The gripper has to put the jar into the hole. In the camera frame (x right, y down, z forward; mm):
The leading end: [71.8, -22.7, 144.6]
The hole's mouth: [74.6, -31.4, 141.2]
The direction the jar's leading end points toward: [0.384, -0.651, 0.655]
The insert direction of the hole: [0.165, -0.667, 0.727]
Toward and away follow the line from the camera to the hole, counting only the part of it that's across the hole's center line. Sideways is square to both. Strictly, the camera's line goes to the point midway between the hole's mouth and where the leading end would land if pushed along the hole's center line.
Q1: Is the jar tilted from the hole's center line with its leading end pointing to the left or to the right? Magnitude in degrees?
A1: 12° right

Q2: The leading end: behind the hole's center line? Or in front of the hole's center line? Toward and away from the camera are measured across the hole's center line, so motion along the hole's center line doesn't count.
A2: Behind

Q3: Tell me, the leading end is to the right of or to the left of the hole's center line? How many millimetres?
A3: 7 mm left
